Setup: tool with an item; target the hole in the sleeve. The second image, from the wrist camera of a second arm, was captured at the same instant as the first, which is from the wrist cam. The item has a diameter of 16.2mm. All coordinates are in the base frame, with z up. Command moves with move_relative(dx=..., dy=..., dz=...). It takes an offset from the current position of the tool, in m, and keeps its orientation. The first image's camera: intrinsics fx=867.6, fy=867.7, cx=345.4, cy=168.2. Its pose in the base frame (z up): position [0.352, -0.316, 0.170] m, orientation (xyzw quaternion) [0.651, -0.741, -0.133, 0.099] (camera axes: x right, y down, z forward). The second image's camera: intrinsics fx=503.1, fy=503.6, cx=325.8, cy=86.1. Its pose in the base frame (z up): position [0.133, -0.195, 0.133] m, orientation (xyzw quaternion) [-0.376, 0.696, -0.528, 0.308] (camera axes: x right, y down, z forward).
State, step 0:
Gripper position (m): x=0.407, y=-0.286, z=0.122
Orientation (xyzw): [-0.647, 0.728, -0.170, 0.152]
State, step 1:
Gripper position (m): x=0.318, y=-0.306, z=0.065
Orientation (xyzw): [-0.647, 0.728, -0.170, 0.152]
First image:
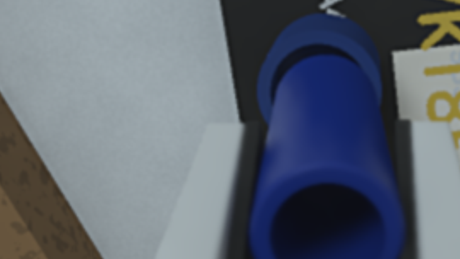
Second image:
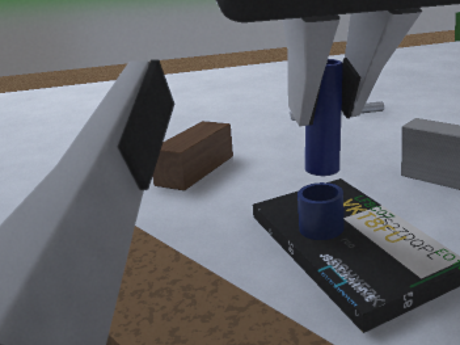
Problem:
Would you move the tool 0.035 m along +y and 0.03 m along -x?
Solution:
move_relative(dx=-0.030, dy=0.035, dz=0.000)

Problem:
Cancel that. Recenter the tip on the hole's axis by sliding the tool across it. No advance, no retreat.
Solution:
move_relative(dx=0.000, dy=0.002, dz=0.000)
